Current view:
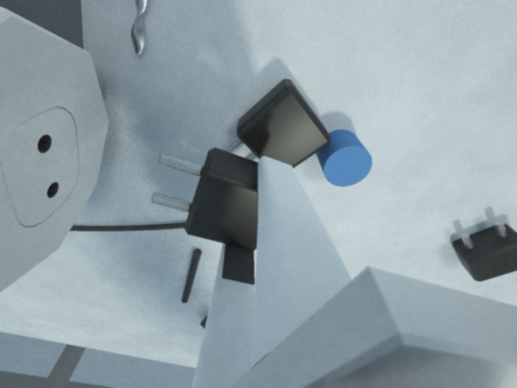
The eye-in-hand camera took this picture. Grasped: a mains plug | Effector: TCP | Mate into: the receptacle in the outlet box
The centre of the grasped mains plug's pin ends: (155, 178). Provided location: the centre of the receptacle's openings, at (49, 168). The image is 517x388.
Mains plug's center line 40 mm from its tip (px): (254, 207)
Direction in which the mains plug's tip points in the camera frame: [-0.93, -0.29, -0.24]
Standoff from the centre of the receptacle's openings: 31.8 mm
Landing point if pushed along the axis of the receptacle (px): (63, 151)

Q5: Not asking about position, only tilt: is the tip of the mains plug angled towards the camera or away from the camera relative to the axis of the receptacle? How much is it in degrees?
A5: Towards, 2 degrees

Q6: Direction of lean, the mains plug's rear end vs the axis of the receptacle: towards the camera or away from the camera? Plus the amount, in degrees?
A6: Away, 2 degrees

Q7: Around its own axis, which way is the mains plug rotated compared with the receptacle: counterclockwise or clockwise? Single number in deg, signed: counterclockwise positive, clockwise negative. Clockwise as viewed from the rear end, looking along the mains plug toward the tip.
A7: -1

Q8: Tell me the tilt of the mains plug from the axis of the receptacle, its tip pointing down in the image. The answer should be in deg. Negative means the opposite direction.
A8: 0

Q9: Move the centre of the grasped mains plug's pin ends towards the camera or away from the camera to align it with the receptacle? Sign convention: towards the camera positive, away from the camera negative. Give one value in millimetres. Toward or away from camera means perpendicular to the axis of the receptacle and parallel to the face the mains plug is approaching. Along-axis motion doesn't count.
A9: 4.2
